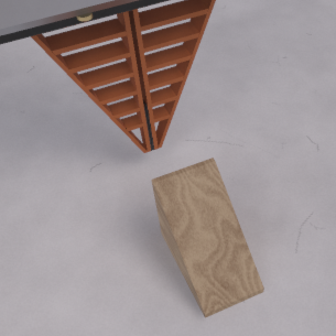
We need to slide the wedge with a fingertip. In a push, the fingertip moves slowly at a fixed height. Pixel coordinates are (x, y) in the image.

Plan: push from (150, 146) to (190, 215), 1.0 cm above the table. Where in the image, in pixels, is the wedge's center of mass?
(202, 233)

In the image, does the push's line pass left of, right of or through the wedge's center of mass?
Through it

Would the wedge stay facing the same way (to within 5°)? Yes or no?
Yes
